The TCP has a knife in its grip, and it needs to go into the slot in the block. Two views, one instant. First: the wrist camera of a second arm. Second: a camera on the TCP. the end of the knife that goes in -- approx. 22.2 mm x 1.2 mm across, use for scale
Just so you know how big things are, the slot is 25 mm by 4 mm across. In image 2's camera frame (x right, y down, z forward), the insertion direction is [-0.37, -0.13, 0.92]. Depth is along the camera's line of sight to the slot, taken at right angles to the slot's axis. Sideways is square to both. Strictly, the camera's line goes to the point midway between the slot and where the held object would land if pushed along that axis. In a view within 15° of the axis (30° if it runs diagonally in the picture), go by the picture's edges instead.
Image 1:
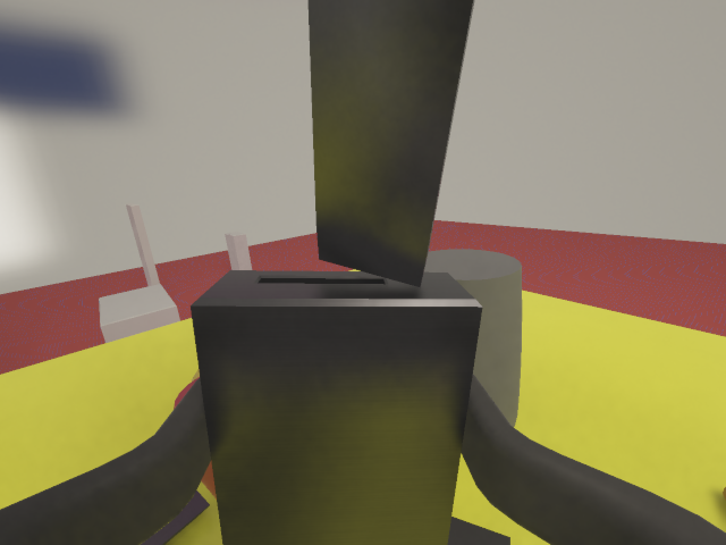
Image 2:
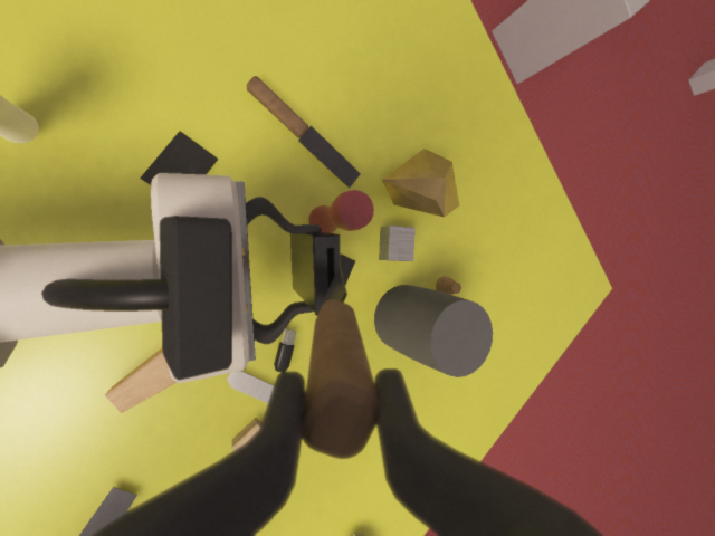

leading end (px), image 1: [367, 272]
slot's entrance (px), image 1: [322, 279]
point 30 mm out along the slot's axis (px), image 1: [321, 114]
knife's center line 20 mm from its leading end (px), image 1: [374, 172]
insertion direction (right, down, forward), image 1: [-0.03, 0.96, 0.29]
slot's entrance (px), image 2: [331, 267]
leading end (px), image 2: [332, 282]
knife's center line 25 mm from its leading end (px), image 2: [333, 291]
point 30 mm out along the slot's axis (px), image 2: [347, 275]
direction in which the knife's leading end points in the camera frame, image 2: [-0.09, -0.15, 0.99]
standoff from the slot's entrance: 1.6 mm
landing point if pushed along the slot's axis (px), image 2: [331, 281]
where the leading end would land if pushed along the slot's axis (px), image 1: [367, 279]
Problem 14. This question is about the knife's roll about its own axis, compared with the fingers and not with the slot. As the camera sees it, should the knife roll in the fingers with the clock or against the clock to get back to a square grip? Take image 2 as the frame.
against the clock
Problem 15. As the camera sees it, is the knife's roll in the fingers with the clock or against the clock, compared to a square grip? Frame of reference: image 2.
with the clock
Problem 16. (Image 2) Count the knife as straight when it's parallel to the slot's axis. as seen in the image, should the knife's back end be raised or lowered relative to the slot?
it should be raised.
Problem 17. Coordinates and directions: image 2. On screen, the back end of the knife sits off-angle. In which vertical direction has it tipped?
Down
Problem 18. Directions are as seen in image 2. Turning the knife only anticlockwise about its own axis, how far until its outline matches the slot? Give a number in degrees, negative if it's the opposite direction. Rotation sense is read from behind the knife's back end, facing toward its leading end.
+25.8
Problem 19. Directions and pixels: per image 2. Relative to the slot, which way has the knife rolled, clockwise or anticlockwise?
clockwise
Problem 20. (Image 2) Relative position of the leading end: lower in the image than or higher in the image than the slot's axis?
lower
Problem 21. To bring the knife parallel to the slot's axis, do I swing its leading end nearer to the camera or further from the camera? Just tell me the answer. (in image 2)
nearer
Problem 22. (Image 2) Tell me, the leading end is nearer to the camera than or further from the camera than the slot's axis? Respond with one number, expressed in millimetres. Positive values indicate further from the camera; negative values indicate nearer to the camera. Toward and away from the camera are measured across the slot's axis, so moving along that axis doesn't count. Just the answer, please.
+4.8
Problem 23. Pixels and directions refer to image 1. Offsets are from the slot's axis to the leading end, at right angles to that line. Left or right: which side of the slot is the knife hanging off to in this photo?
right
